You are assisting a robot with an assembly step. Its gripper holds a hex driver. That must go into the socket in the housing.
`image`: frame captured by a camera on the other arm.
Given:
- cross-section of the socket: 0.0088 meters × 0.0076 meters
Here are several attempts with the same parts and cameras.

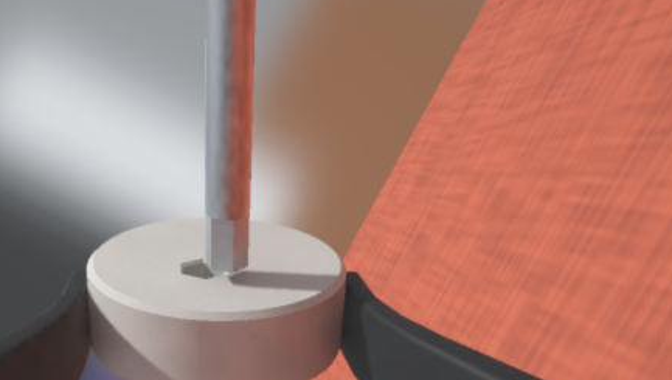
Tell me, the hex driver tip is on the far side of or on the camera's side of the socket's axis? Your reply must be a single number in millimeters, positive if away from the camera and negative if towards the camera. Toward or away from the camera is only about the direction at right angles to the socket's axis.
-4.2
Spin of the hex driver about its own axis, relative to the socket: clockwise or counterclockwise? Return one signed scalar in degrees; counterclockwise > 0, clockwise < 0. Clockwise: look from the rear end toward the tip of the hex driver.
+12
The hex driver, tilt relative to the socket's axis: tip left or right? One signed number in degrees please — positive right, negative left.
+1
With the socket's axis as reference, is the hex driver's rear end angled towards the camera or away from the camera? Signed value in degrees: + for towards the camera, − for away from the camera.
0
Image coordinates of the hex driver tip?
[226, 265]
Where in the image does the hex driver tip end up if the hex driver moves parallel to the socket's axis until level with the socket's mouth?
[226, 277]
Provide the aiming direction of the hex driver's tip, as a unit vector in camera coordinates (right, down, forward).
[0.01, 0.91, 0.41]

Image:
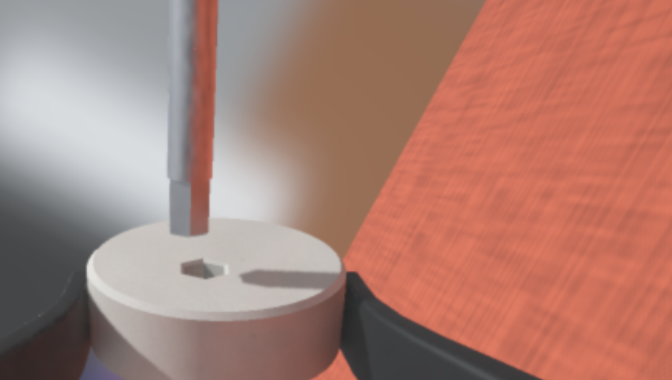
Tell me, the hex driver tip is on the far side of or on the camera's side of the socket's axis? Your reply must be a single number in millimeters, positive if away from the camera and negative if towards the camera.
-2.9
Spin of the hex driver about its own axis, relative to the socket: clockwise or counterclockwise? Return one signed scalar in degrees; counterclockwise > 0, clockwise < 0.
+2
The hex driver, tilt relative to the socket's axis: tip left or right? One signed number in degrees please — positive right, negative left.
-1
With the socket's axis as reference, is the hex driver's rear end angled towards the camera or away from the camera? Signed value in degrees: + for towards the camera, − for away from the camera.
-3
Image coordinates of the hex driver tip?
[188, 232]
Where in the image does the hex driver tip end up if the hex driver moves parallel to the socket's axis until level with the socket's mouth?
[188, 274]
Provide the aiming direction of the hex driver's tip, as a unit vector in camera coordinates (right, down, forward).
[-0.02, 0.93, 0.36]

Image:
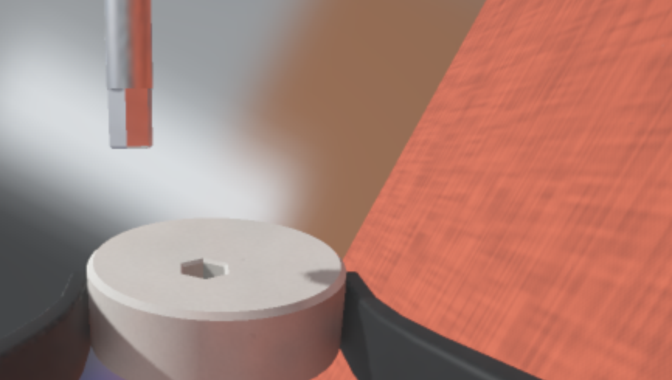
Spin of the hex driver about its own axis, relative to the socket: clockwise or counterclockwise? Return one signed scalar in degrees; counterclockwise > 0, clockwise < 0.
-9
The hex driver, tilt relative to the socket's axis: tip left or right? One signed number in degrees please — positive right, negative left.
+1
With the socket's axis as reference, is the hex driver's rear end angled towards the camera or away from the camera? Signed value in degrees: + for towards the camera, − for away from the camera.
-13
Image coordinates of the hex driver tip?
[131, 148]
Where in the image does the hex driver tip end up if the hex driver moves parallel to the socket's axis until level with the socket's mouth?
[134, 268]
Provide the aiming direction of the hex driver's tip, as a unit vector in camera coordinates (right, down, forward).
[0.01, 0.98, 0.20]

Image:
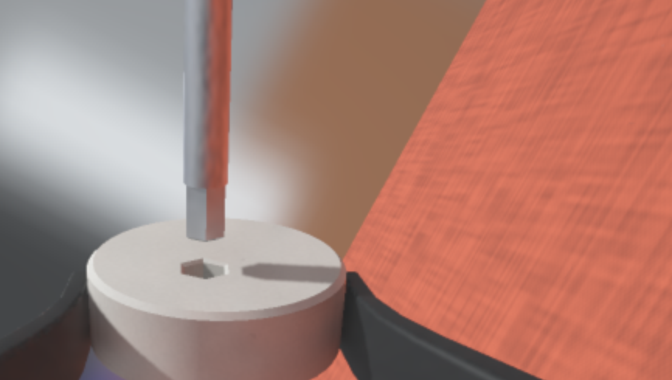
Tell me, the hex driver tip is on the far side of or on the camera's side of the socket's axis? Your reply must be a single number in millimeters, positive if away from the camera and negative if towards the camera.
0.0
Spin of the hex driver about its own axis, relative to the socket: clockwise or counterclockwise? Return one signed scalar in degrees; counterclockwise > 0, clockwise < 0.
0
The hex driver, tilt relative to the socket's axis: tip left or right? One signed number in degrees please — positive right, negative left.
0
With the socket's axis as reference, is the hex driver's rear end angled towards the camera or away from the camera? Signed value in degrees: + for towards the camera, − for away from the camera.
0
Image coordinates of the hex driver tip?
[204, 235]
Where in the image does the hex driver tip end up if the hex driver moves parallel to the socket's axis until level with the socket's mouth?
[204, 268]
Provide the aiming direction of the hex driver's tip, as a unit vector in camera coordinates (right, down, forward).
[0.00, 0.91, 0.41]

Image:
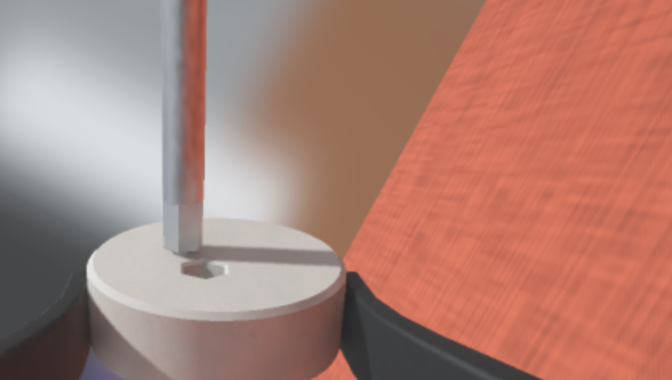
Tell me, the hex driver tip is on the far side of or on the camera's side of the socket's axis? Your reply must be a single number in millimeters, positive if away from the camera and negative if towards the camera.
+8.4
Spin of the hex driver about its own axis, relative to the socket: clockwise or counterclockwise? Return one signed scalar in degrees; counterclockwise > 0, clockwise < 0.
-14
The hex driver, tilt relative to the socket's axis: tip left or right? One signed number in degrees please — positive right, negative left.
0
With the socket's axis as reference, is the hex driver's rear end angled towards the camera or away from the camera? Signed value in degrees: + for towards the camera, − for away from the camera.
0
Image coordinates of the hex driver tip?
[183, 247]
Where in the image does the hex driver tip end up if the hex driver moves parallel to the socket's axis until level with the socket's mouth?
[183, 251]
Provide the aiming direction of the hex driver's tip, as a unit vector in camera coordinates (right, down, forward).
[0.00, 0.91, 0.41]

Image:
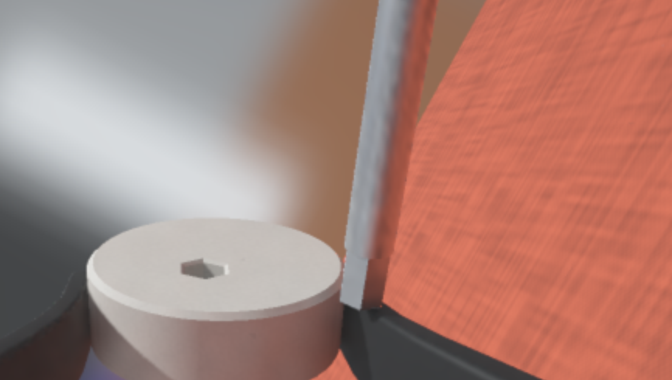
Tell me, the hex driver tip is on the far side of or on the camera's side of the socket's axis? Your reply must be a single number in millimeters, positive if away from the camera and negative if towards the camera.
-11.6
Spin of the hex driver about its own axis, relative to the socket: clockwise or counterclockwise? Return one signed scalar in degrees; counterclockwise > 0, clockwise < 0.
-13
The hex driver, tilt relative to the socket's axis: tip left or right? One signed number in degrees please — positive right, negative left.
-2
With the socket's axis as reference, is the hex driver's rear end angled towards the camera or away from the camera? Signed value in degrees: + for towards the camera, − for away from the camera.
+6
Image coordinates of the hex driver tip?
[360, 300]
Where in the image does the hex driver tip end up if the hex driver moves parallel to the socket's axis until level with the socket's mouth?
[360, 303]
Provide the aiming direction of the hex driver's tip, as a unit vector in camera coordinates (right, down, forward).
[-0.03, 0.86, 0.51]

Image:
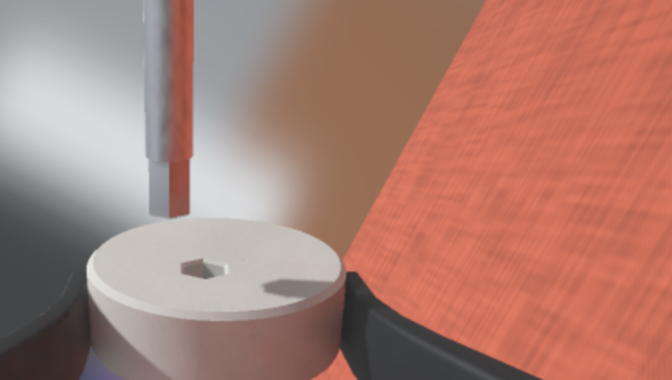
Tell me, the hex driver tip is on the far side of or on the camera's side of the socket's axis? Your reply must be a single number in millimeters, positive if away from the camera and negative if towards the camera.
-6.2
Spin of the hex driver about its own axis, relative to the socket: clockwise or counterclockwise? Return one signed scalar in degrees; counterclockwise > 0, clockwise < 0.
0
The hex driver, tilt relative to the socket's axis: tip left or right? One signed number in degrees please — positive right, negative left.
0
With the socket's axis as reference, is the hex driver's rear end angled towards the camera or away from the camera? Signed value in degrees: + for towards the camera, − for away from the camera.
0
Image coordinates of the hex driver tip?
[169, 213]
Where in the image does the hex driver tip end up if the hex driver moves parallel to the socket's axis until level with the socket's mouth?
[169, 281]
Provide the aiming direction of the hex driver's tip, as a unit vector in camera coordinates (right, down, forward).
[0.00, 0.91, 0.41]

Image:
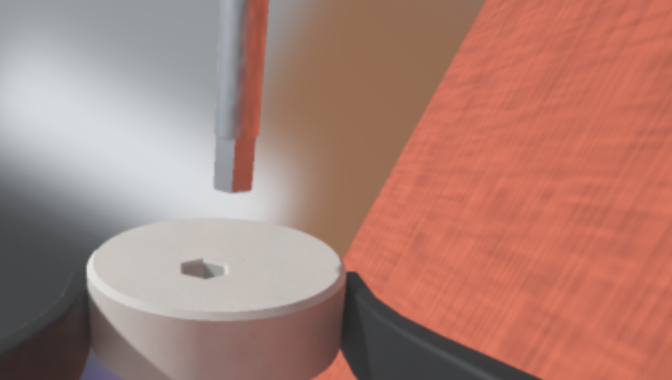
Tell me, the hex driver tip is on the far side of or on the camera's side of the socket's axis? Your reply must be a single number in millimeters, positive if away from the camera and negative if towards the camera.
+2.4
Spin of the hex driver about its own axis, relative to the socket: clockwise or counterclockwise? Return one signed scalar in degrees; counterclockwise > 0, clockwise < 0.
-7
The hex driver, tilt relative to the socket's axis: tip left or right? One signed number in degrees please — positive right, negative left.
-2
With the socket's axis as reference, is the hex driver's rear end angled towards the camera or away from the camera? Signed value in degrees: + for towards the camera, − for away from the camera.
0
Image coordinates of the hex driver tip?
[232, 188]
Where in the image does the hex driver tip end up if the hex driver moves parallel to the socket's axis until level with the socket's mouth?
[230, 263]
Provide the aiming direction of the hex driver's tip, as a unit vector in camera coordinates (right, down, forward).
[-0.04, 0.91, 0.42]
